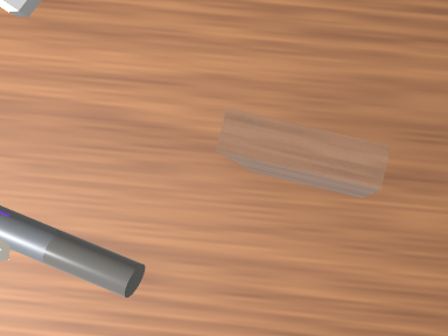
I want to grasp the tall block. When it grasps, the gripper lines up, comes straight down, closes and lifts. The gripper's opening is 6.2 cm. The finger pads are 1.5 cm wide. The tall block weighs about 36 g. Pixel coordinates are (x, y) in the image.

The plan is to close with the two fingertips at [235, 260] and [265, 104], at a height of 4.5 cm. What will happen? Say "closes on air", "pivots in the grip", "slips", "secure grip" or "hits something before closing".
secure grip
